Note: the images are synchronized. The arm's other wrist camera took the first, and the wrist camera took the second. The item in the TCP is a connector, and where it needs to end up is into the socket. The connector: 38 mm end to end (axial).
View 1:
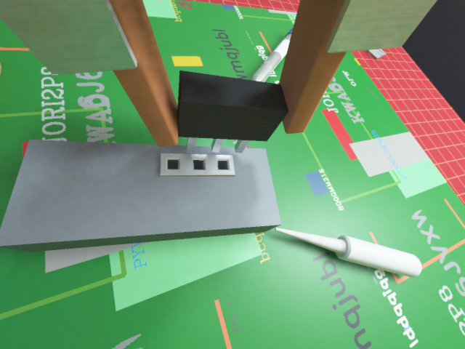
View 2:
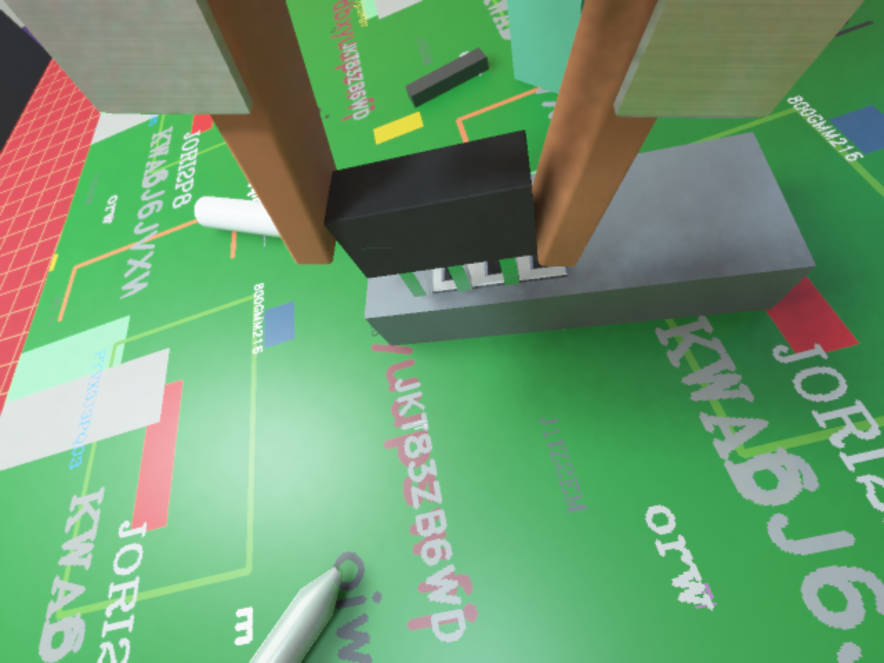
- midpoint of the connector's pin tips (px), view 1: x=215, y=148
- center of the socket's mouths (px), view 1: x=198, y=163
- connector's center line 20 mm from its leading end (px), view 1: x=224, y=123
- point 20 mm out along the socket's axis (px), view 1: x=205, y=141
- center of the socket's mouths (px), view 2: x=496, y=264
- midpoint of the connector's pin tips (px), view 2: x=465, y=284
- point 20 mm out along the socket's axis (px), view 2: x=483, y=215
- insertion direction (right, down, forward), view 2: [0.26, 0.42, 0.87]
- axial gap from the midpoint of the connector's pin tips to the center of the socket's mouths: 3 mm
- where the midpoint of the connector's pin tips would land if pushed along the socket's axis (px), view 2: x=467, y=290
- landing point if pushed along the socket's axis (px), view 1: x=213, y=152

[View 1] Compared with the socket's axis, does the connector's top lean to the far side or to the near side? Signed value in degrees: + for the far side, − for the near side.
0

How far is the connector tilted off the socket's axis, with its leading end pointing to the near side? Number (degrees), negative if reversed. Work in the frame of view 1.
0

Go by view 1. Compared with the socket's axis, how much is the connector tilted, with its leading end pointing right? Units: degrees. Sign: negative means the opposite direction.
0

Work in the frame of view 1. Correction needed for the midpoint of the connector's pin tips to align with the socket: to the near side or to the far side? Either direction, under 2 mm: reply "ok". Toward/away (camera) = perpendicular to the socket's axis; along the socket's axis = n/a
near side

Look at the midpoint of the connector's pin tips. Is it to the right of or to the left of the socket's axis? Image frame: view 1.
right
